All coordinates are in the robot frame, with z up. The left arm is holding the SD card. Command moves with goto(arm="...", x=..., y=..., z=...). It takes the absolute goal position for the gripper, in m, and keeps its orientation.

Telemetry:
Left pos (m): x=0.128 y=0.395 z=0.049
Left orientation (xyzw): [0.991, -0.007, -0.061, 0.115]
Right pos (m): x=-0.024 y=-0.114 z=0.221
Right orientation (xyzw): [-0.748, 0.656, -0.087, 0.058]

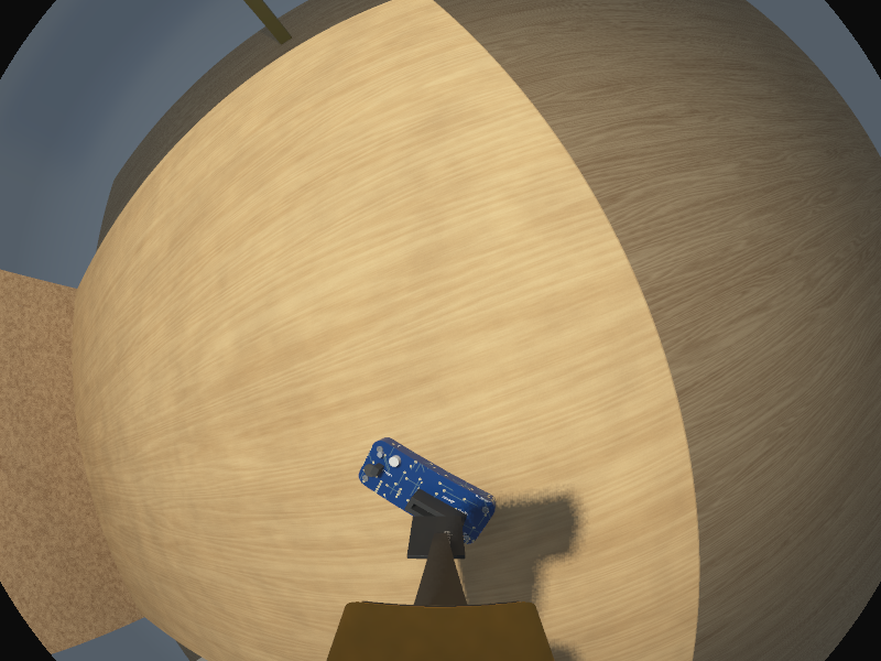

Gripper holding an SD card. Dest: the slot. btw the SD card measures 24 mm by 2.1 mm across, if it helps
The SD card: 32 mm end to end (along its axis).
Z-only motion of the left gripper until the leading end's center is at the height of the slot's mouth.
goto(arm="left", x=0.128, y=0.395, z=0.042)

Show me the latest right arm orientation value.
[-0.748, 0.656, -0.087, 0.058]
